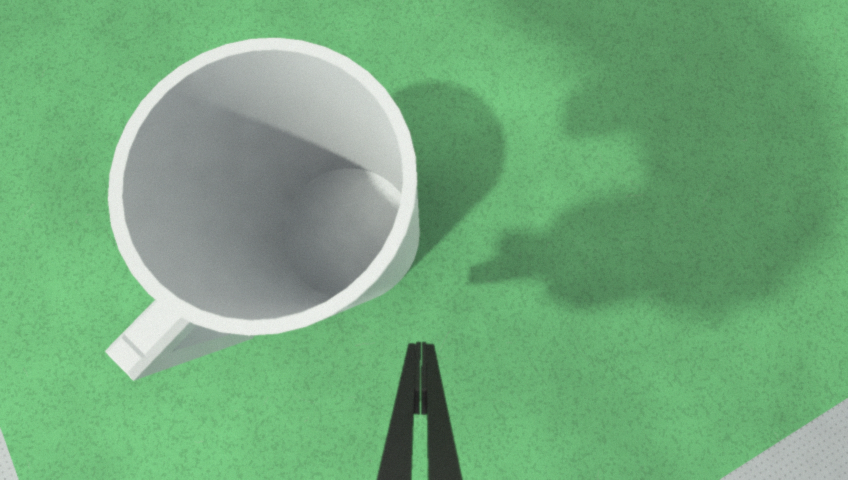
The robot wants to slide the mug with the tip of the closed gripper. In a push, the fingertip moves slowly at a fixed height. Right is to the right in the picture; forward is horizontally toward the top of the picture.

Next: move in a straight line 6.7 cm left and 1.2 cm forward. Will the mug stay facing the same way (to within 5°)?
Yes

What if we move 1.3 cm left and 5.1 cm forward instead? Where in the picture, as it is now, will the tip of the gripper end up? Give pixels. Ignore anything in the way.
(387, 212)

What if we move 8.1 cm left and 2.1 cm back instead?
(186, 414)
